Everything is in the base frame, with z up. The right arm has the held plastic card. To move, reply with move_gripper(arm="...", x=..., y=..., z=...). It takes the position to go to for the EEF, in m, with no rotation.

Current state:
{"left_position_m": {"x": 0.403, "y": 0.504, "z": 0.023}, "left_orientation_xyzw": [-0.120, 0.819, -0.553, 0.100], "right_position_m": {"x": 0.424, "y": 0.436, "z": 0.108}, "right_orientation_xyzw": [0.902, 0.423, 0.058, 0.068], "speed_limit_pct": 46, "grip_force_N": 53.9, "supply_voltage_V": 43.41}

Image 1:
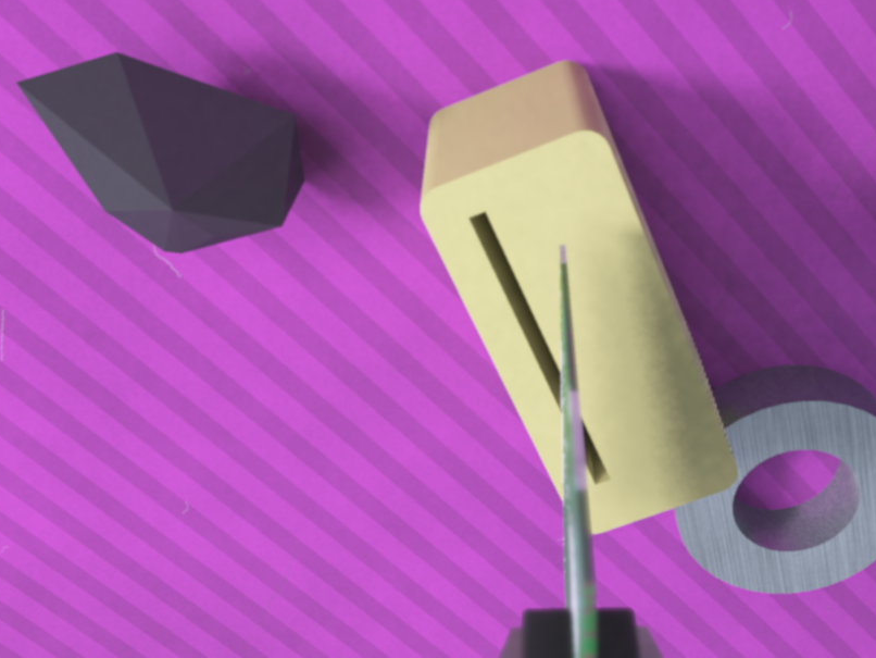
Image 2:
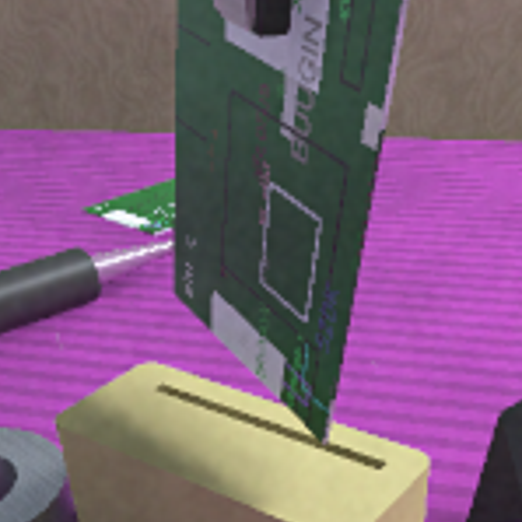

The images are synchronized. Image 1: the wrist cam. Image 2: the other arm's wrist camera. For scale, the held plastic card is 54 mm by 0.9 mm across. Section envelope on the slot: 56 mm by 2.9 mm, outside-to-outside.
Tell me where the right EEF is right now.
{"x": 0.424, "y": 0.436, "z": 0.108}
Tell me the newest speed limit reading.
46%
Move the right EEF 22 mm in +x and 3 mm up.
move_gripper(arm="right", x=0.446, y=0.436, z=0.111)
